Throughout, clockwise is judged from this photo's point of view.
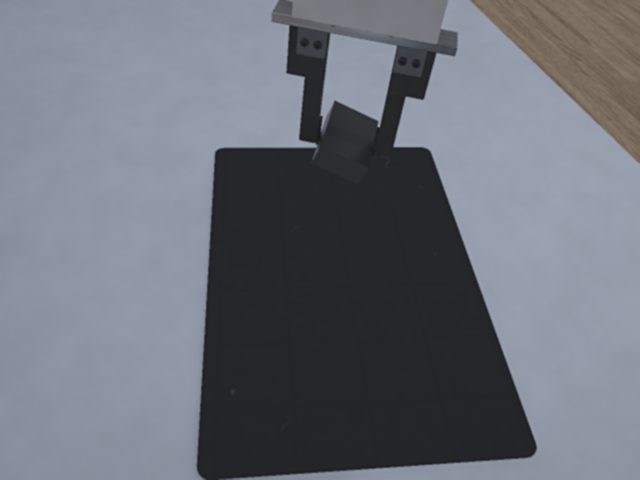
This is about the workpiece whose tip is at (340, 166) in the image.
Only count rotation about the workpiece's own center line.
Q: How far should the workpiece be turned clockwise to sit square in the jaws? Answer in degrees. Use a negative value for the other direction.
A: -17
